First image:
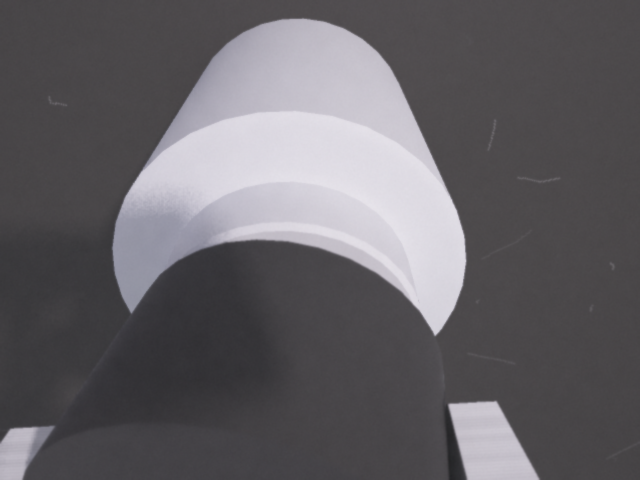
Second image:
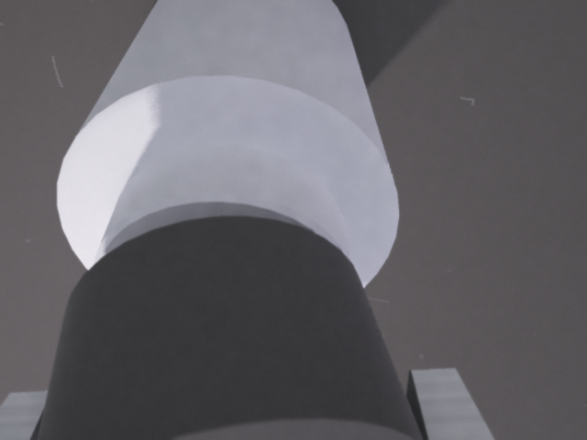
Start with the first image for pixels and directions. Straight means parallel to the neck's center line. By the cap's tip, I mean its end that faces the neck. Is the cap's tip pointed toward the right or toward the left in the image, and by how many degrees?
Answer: Toward the right, 9°

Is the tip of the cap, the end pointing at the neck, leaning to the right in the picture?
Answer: Yes
